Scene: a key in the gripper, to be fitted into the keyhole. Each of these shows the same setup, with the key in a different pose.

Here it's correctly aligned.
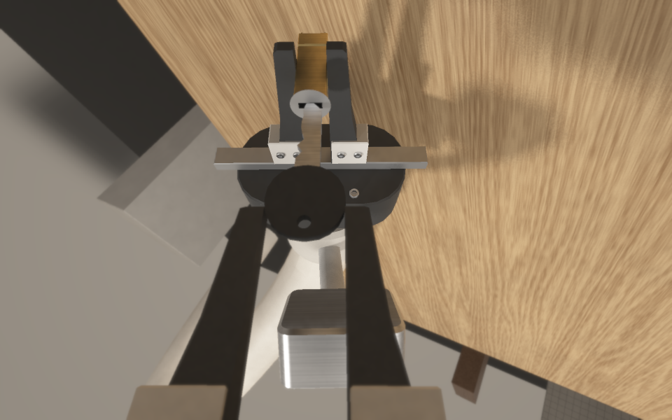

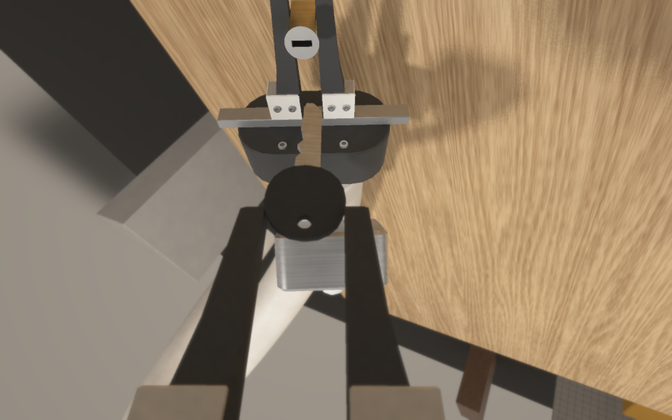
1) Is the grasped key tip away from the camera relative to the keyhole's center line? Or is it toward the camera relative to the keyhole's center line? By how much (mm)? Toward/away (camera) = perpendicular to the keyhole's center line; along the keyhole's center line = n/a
toward, 2 mm

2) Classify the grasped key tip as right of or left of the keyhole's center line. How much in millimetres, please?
right, 4 mm

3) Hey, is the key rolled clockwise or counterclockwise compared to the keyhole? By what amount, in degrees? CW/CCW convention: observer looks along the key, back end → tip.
clockwise, 6°

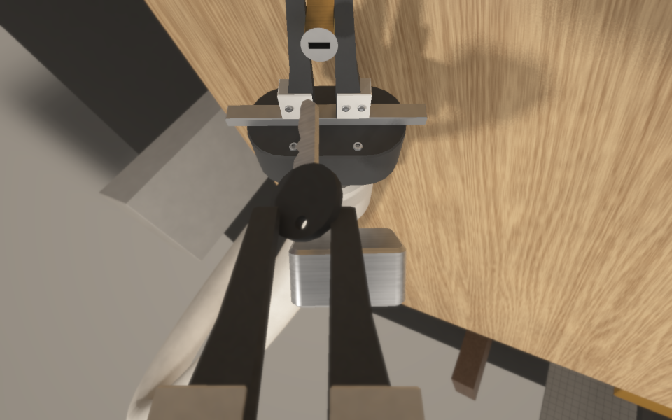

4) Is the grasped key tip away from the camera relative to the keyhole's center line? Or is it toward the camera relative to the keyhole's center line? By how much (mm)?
away, 1 mm

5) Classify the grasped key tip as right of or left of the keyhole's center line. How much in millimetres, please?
left, 3 mm

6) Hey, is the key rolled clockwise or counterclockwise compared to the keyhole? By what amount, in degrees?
counterclockwise, 29°

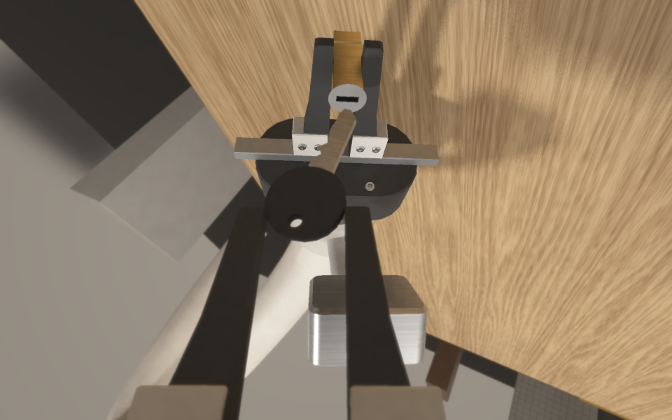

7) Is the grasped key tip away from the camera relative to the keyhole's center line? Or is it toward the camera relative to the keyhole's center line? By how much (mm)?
toward, 4 mm

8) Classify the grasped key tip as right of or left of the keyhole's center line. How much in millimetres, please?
0 mm

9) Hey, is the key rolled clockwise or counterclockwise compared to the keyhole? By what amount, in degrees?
counterclockwise, 9°

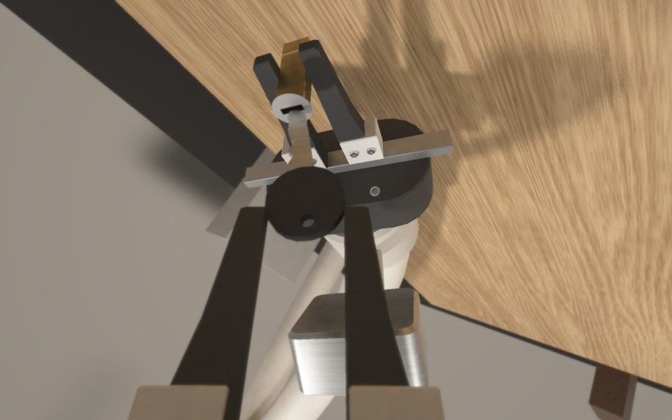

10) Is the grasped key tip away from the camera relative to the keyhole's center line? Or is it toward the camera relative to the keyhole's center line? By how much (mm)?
away, 1 mm

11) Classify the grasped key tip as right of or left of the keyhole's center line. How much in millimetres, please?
right, 1 mm

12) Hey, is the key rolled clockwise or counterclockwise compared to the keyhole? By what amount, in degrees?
clockwise, 11°

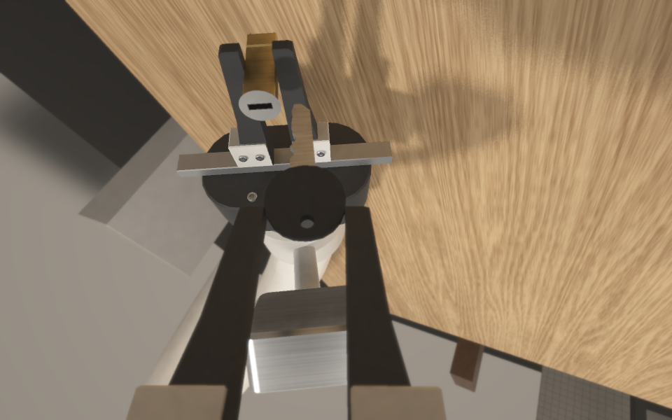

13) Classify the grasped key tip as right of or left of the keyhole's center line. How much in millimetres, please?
right, 13 mm

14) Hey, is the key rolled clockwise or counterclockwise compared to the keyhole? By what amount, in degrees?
clockwise, 3°

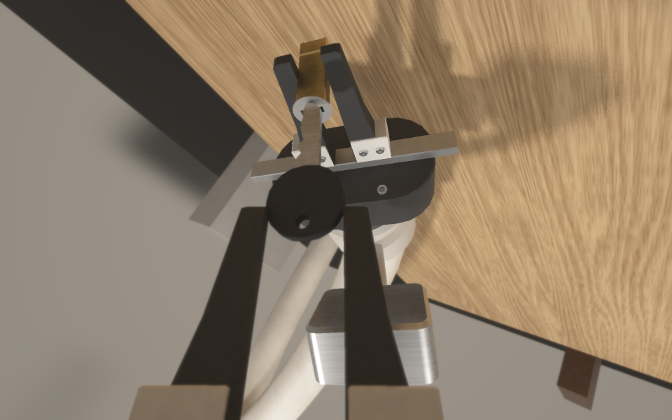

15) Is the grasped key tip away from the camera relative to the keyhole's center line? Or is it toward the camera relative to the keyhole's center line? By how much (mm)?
toward, 4 mm

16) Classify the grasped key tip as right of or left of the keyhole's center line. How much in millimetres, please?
left, 1 mm

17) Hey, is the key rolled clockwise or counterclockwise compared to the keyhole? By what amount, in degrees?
clockwise, 1°

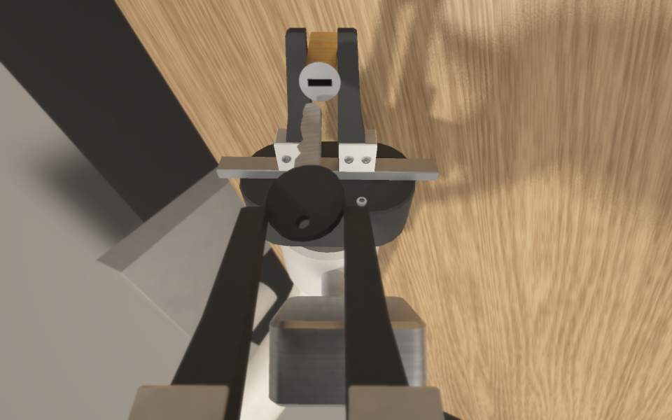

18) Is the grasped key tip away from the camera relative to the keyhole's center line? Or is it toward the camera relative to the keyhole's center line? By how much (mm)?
away, 6 mm

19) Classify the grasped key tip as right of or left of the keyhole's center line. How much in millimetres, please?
left, 2 mm

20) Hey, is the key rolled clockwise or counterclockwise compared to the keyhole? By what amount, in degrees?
counterclockwise, 11°
